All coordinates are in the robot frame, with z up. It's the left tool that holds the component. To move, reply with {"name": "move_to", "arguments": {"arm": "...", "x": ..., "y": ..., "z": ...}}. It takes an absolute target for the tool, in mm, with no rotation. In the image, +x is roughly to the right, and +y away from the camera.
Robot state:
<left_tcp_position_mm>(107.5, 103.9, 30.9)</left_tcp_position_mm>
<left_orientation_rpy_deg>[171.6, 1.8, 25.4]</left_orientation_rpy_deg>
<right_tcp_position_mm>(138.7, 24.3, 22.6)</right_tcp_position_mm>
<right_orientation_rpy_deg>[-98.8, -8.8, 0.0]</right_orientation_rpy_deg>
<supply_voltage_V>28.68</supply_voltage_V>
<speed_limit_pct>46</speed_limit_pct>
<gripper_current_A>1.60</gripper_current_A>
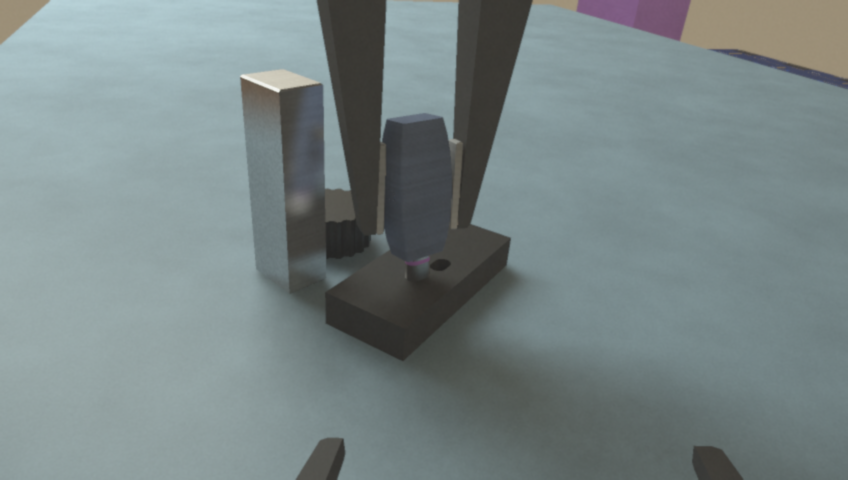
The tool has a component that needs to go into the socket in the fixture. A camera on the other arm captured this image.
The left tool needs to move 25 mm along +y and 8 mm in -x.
{"name": "move_to", "arguments": {"arm": "left", "x": 99.5, "y": 128.9, "z": 30.9}}

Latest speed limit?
46%

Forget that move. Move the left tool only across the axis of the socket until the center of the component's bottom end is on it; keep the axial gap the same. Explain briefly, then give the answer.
Now at (107.5, 103.9, 30.9)
Move by (6.9, 10.7, 0.0)
x: 107.5 + 6.9 = 114.4
y: 103.9 + 10.7 = 114.6
z: 30.9 + 0.0 = 30.9
Answer: {"name": "move_to", "arguments": {"arm": "left", "x": 114.4, "y": 114.6, "z": 30.9}}
